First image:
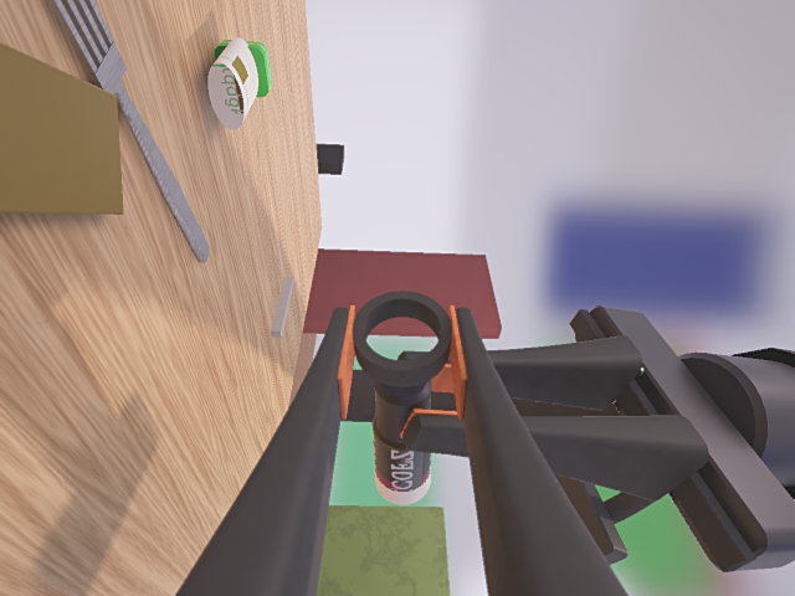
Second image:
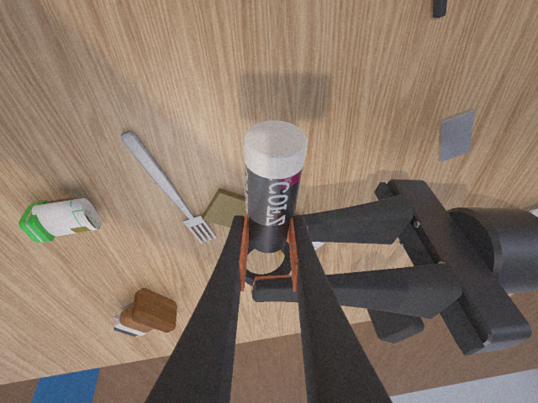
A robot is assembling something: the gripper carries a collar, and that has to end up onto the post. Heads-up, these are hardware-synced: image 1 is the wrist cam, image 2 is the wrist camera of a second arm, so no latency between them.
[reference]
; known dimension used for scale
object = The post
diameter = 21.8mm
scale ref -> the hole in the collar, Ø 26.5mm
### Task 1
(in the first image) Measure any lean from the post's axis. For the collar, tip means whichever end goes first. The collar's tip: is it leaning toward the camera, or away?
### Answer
away
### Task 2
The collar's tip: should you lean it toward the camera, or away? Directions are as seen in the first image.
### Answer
toward
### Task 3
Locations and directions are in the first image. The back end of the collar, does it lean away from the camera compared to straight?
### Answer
No
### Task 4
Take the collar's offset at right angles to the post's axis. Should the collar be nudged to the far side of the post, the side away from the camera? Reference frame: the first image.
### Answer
No
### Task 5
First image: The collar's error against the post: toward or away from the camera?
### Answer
Away
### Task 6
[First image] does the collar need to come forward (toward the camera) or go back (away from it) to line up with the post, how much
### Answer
forward, 2.2 mm
